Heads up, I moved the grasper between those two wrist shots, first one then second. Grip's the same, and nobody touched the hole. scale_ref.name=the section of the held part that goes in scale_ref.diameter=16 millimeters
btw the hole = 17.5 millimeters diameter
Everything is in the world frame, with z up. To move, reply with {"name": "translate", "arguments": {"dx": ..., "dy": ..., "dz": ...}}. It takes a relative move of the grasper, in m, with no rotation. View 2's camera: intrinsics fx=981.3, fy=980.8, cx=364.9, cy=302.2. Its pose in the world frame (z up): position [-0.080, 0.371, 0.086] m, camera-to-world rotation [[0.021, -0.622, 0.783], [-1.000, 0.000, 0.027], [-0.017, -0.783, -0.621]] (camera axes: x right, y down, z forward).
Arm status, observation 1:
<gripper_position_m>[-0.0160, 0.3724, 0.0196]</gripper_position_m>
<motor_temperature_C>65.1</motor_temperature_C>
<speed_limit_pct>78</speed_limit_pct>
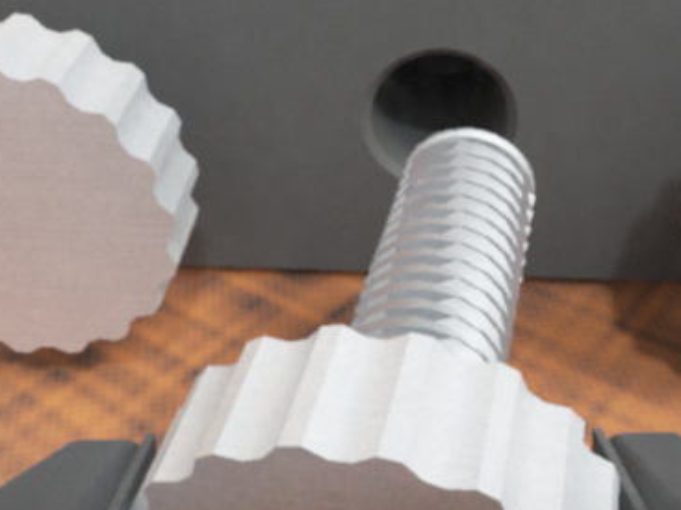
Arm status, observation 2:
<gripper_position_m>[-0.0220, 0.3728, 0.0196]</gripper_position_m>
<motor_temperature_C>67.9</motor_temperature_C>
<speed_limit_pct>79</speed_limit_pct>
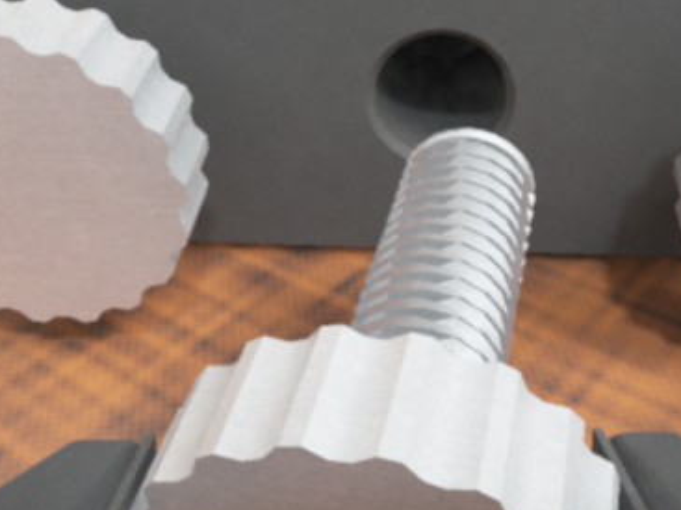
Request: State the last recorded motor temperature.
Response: 67.9 C

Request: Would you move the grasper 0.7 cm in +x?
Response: {"name": "translate", "arguments": {"dx": 0.0070, "dy": 0.0000, "dz": 0.0000}}
